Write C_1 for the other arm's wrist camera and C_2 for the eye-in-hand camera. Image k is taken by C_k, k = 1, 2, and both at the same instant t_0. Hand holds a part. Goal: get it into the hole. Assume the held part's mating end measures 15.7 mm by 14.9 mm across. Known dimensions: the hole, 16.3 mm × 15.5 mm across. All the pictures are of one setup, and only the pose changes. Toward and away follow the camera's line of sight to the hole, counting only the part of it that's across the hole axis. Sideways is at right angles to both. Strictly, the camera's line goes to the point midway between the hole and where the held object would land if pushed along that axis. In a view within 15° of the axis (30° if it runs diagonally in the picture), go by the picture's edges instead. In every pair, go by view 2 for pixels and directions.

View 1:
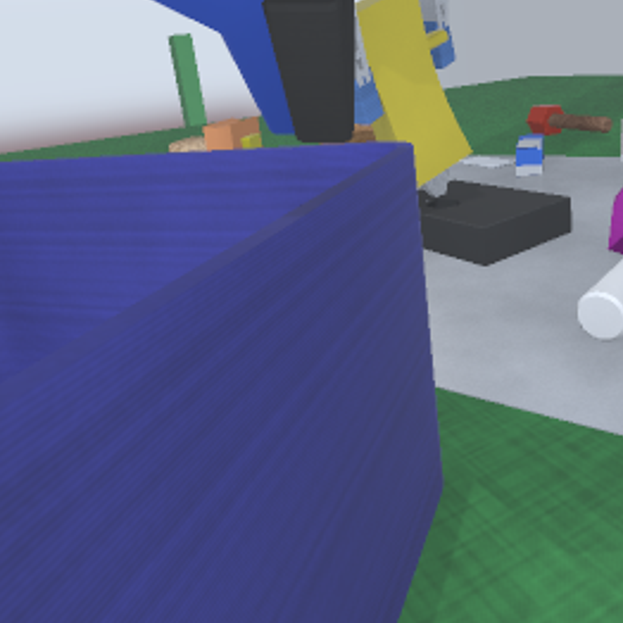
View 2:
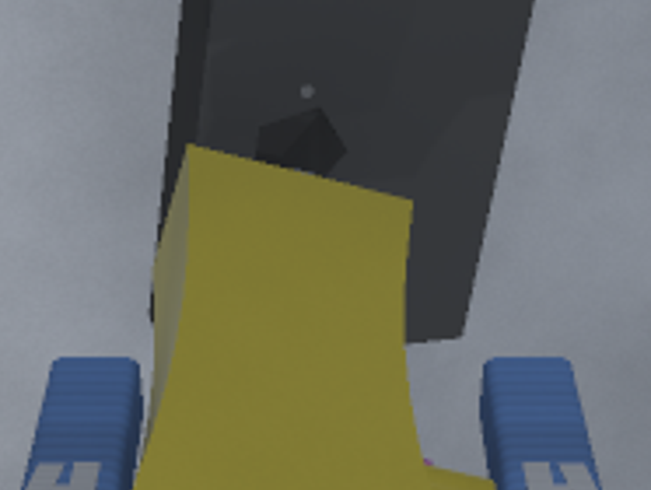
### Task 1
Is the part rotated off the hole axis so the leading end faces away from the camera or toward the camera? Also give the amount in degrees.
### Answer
11.4° away
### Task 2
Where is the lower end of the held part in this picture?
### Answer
(283, 188)
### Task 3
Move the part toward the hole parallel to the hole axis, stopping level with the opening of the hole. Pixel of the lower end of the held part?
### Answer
(270, 167)

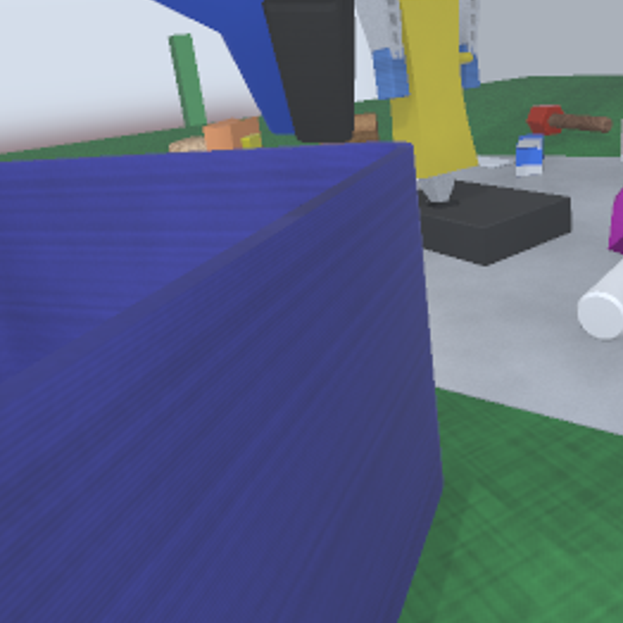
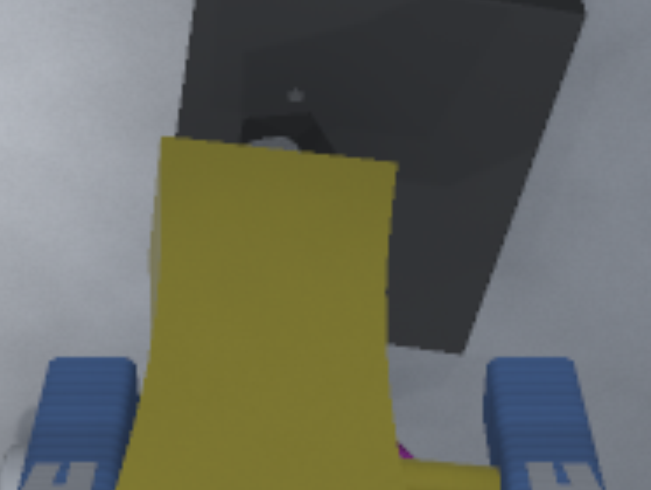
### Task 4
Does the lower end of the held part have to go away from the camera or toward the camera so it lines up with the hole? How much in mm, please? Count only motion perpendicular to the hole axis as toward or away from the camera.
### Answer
0.4 mm away
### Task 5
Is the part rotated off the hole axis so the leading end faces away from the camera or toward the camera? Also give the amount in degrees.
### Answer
5.8° away
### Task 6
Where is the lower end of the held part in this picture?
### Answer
(272, 154)
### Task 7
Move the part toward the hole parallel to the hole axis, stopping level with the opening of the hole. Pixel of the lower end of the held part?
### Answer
(273, 147)
